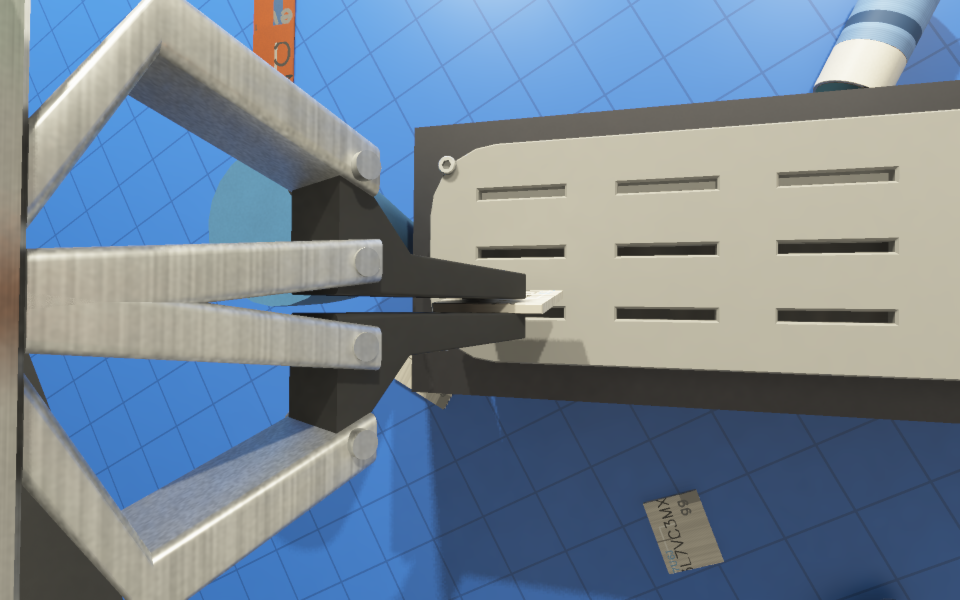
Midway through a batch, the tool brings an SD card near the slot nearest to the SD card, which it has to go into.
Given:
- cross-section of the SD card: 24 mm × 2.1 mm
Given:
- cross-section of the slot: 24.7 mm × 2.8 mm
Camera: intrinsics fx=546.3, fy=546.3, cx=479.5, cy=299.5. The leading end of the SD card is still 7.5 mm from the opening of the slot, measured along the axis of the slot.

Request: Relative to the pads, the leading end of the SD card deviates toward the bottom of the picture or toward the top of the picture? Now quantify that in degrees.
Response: Up, 7°
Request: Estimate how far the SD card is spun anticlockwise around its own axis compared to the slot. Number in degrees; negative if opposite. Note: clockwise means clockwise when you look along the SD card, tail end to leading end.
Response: 0
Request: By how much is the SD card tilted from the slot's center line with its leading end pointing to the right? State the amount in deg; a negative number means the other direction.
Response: 0
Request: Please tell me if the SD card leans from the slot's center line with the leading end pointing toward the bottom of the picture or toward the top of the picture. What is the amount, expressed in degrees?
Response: Up, 7°
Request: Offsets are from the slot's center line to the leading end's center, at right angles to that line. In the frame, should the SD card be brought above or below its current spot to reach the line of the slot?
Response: Below
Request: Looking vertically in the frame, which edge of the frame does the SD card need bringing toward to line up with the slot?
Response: The bottom edge
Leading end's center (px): (517, 294)
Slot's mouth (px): (519, 312)
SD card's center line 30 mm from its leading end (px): (488, 307)
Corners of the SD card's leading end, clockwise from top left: (474, 290), (563, 290), (563, 298), (474, 297)
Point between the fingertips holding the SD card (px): (497, 305)
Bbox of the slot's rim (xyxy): [476, 307, 563, 318]
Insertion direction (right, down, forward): [0.28, 0.01, 0.96]
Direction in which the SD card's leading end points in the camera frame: [0.28, -0.10, 0.96]
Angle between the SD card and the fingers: 30°
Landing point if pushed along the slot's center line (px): (523, 294)
